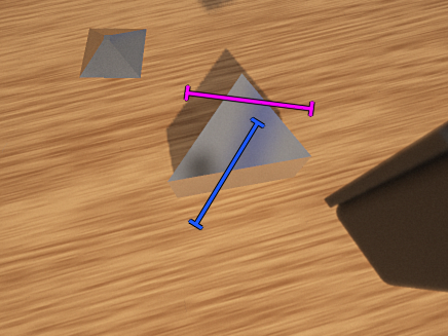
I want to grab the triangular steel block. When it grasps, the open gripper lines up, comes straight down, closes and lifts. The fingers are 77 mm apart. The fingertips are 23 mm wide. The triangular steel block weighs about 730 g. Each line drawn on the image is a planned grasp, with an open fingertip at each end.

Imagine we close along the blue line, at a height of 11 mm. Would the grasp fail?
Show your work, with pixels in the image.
Open fingertips: (195, 224) and (257, 122)
Way in: a finger hits the triangular steel block at (247, 88).
Answer: Yes.
